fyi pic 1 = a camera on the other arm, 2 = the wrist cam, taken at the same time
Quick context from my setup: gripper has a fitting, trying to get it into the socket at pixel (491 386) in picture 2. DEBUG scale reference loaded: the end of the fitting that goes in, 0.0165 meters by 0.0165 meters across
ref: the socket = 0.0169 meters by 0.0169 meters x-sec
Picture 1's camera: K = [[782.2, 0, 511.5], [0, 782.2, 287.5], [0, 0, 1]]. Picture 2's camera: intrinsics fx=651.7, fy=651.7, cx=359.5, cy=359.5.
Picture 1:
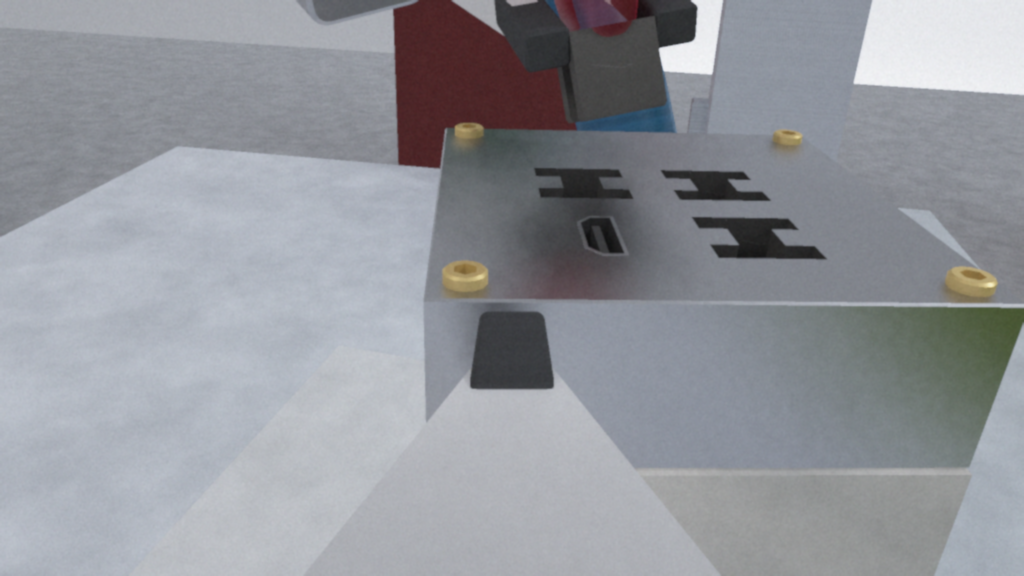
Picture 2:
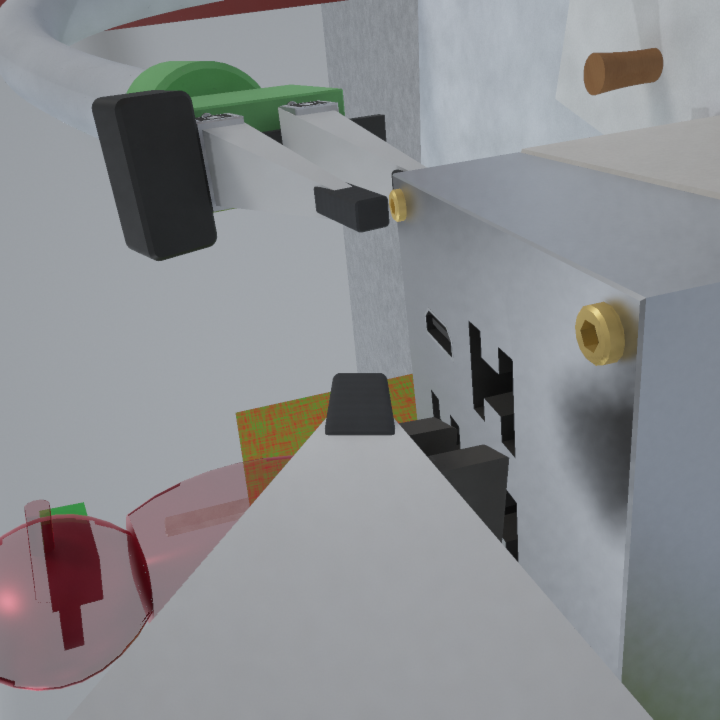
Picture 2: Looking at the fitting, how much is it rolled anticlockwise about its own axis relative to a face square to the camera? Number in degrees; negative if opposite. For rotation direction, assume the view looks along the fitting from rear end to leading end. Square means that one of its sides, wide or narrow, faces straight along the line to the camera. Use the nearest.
-32
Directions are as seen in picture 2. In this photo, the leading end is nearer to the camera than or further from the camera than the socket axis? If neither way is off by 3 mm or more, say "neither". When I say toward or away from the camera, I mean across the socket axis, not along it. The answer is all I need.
Nearer
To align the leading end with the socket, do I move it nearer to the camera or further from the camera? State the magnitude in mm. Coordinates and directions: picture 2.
Further, 6.9 mm
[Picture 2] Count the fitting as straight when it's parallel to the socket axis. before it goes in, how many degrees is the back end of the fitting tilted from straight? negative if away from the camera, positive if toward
+19°
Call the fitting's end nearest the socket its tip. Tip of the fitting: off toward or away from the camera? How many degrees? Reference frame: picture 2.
Away, 19°
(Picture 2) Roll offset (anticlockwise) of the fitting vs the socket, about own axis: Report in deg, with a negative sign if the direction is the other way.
7
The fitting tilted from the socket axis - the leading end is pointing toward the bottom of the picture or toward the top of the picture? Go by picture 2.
Down
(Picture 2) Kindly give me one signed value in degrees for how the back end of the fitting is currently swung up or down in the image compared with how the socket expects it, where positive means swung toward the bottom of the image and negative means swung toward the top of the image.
-2°
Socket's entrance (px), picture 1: (581, 182)
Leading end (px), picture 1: (614, 114)
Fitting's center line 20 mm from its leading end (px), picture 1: (598, 11)
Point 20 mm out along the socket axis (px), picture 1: (589, 75)
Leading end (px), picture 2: (468, 488)
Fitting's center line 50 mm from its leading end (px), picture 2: (97, 580)
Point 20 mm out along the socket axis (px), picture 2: (370, 414)
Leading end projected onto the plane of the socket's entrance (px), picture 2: (530, 472)
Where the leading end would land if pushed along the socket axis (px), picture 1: (610, 161)
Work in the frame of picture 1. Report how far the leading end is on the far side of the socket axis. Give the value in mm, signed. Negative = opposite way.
14.6
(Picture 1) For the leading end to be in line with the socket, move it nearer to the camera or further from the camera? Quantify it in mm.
Nearer, 14.6 mm
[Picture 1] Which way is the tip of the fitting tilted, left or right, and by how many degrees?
Right, 14 degrees
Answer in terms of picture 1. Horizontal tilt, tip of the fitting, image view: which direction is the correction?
Left
